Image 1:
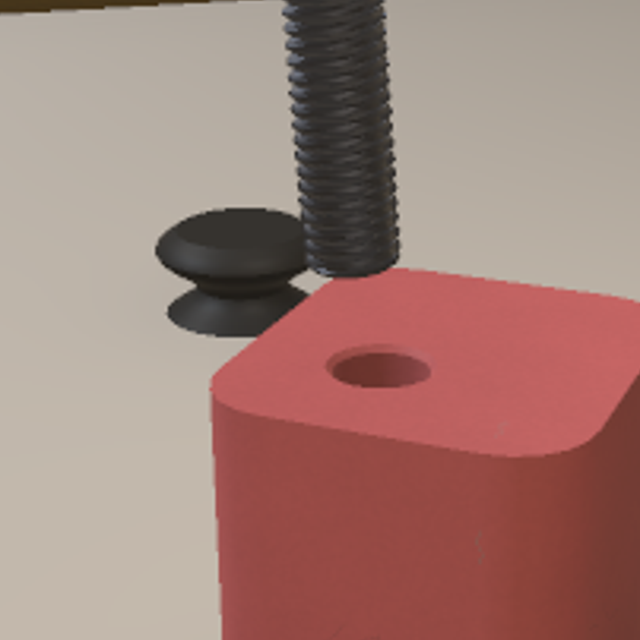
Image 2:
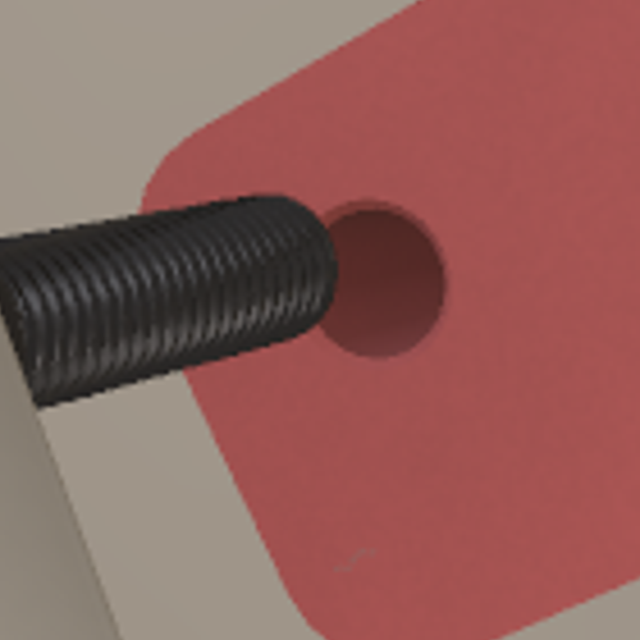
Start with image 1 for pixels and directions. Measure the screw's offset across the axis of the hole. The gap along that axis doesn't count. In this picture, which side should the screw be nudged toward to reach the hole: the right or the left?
It should be nudged toward the right.
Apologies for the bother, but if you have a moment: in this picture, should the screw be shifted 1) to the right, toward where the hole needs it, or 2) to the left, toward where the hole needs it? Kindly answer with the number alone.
1
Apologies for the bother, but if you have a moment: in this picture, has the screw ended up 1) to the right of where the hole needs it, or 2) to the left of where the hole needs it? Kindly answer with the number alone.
2
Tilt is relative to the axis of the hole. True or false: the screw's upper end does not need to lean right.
false
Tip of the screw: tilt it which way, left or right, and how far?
3° to the left
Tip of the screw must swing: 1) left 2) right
1
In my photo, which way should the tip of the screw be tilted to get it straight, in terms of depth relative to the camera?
Toward the camera
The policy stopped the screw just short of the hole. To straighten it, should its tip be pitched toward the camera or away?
Its tip should be pitched toward the camera.
